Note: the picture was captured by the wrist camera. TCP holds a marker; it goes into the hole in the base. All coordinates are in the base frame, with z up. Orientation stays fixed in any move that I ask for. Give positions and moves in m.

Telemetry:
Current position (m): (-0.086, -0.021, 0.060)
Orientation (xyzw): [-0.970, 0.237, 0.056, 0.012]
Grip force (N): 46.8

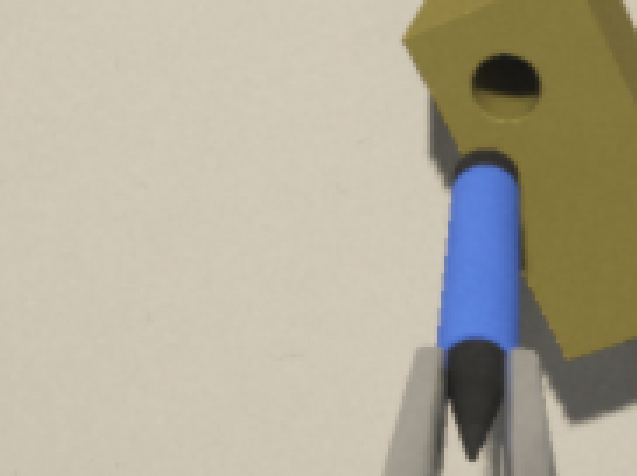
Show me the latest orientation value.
[-0.970, 0.237, 0.056, 0.012]

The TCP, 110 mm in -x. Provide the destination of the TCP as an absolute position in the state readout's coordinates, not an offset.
(-0.196, -0.021, 0.060)
